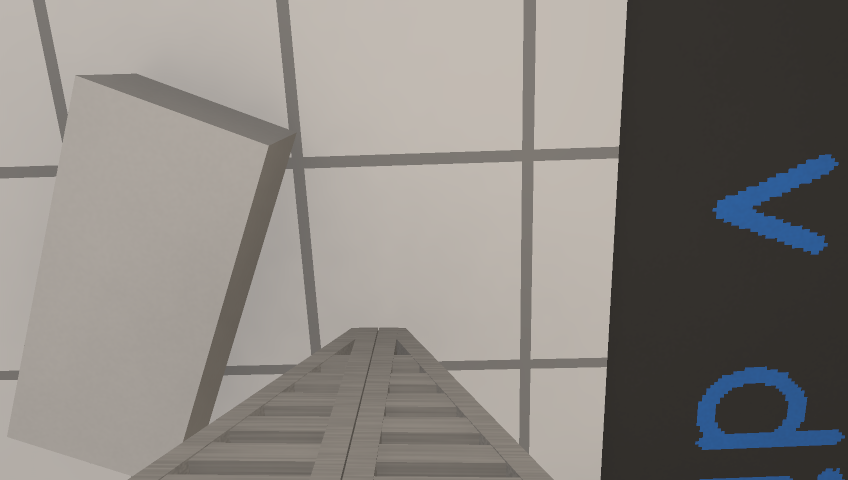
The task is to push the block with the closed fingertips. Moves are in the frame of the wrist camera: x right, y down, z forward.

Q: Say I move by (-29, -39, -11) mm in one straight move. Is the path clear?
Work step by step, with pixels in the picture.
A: Path of the gripper's tip: (379, 366) to (188, 125)
Height above the table: 10 mm to 10 mm
After 22 mm, a finger hits the block at (239, 235).
Answer: No.
